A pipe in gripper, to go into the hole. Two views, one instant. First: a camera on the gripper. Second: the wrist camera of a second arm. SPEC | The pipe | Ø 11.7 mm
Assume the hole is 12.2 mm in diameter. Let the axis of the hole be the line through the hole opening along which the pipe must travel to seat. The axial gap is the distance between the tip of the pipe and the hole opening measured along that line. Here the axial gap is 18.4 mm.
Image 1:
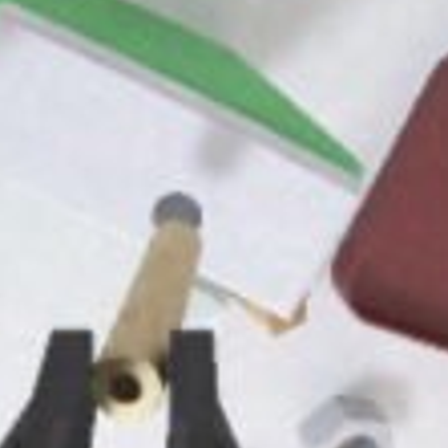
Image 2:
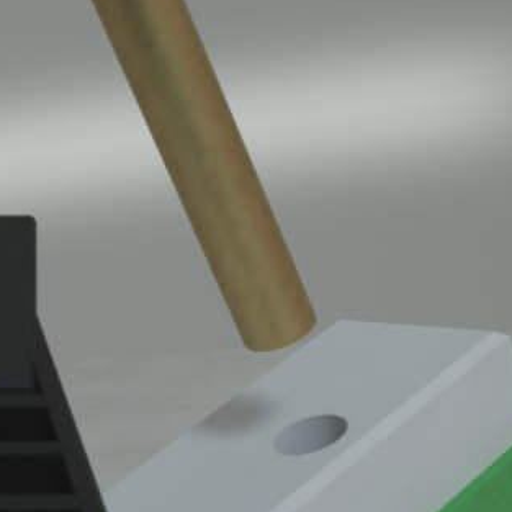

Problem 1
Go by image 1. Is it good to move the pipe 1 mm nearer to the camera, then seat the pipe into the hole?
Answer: Not yet. Swing the pipe's rear end 5.8° to the right, pivoting on its tip. Then make that move, and push it straight in.
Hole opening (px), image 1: (176, 216)
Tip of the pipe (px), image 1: (176, 245)
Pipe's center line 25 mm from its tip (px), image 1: (163, 282)
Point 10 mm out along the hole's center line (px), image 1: (176, 229)
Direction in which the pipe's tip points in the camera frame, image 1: [0.10, -0.43, 0.90]
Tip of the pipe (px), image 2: (280, 330)
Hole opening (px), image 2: (309, 434)
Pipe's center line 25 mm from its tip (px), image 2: (219, 188)
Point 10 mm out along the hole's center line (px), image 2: (289, 379)
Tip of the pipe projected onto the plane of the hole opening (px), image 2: (316, 433)
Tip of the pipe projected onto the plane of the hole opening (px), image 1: (177, 221)
